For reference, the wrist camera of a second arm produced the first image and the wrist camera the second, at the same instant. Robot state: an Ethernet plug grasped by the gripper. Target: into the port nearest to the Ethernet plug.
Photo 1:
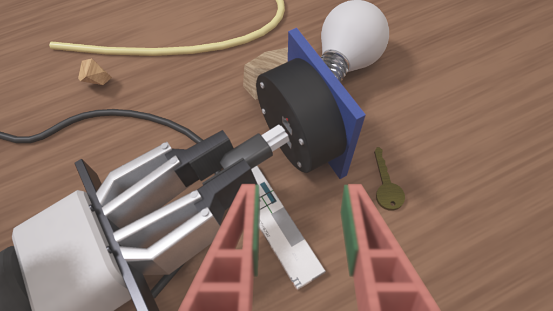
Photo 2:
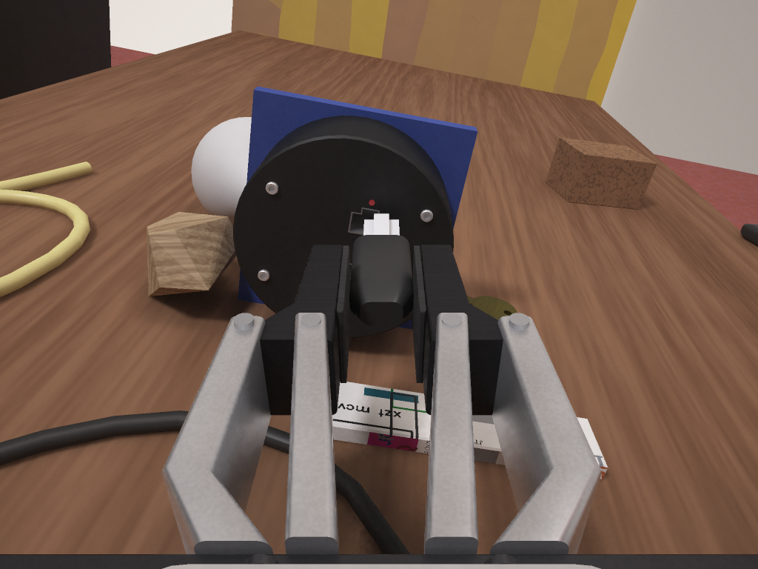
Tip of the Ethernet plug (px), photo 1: (284, 132)
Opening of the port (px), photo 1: (287, 125)
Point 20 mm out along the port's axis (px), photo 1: (262, 138)
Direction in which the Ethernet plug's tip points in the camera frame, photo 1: [0.83, -0.53, 0.16]
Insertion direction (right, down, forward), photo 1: [0.87, -0.44, 0.23]
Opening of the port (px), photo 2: (367, 225)
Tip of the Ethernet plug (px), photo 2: (381, 227)
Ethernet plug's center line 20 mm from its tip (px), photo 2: (381, 259)
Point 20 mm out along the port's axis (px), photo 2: (364, 249)
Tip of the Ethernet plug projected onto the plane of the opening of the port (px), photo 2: (382, 222)
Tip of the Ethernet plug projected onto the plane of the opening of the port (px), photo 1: (290, 129)
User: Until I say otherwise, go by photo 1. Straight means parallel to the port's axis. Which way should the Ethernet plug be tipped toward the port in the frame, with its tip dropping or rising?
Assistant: dropping
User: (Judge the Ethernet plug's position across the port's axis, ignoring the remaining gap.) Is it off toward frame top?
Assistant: No
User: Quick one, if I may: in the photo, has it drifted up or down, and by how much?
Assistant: Down, 3.2 mm
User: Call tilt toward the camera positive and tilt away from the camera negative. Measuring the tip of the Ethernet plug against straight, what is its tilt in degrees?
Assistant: +4°
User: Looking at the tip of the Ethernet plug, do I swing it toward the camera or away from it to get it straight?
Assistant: Away
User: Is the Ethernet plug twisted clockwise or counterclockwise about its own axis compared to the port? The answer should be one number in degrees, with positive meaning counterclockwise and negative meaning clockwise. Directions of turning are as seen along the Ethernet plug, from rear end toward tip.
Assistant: +10
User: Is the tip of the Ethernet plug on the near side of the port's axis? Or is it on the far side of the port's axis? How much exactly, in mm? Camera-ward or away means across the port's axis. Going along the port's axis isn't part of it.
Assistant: 3.9 mm to the near side
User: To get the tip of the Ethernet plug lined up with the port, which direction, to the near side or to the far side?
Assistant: Far side
